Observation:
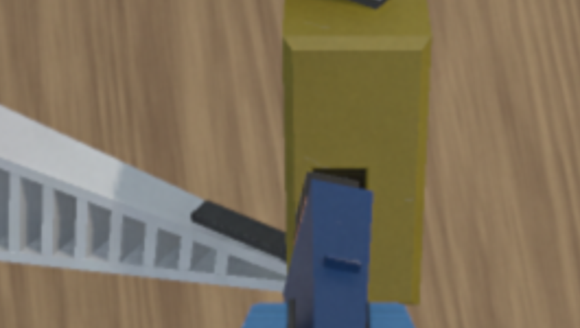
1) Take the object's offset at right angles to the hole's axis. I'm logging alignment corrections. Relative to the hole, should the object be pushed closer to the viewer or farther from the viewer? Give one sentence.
It should be pushed farther from the viewer.

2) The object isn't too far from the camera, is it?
No, it isn't.

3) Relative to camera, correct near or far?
Far

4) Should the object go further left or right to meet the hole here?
right

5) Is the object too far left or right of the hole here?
left

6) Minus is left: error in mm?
-1.7 mm

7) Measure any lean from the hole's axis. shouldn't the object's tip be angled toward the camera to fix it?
no

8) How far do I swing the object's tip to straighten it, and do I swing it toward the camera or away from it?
2°, away from the camera

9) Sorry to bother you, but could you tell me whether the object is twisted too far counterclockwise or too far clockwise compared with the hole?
Clockwise
